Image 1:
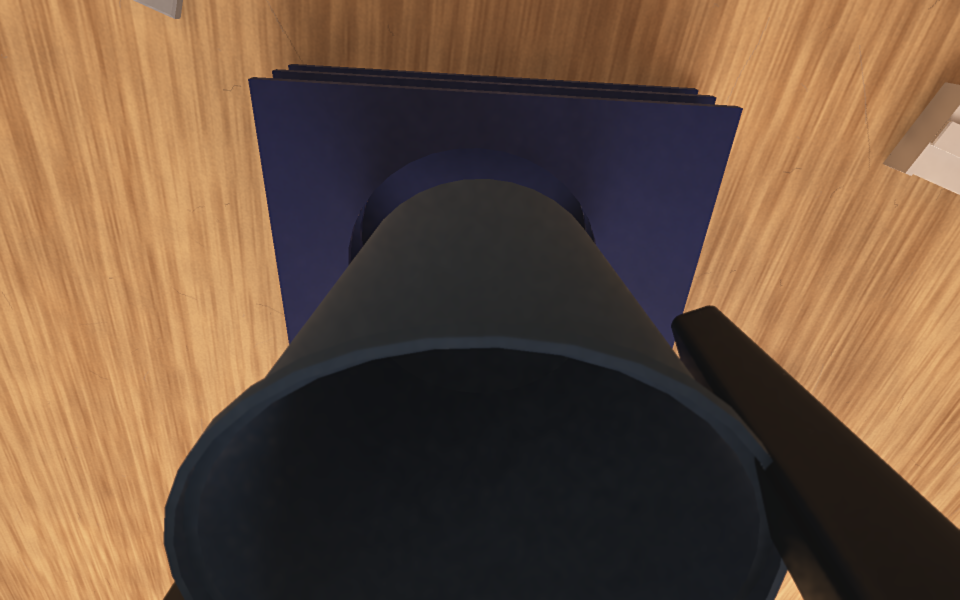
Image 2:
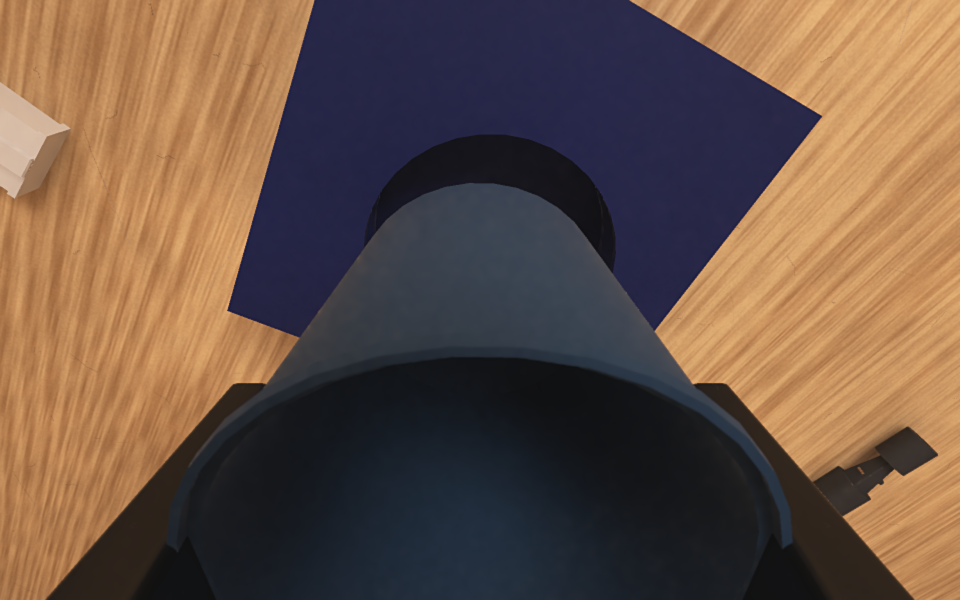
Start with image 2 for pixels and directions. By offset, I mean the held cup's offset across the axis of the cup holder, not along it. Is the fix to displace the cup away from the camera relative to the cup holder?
No
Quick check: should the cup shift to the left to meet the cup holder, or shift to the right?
It should shift to the right.
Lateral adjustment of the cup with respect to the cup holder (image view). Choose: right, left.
Right
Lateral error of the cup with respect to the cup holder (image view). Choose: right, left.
Left
